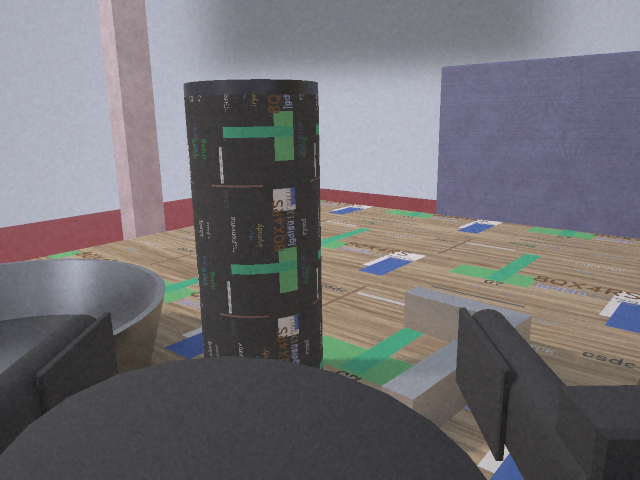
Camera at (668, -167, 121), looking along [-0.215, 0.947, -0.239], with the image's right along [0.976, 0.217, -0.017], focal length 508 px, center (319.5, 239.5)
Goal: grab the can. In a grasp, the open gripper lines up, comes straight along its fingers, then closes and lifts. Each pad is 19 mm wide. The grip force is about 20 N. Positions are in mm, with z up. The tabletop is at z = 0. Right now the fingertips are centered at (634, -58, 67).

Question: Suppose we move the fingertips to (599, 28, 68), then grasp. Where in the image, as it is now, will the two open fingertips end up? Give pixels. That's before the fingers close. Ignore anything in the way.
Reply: (165, 249) and (363, 246)

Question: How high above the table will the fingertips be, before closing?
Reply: 68 mm

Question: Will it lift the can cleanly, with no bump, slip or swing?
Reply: Yes

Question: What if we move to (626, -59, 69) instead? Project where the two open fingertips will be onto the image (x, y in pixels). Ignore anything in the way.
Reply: (84, 337) and (423, 333)

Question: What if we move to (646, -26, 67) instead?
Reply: (216, 304) and (495, 300)

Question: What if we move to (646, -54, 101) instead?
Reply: (157, 207) and (518, 201)

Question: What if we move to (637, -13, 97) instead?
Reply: (199, 198) and (465, 194)

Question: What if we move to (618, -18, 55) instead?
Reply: (147, 325) and (399, 322)

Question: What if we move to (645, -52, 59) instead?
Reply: (172, 369) and (500, 365)
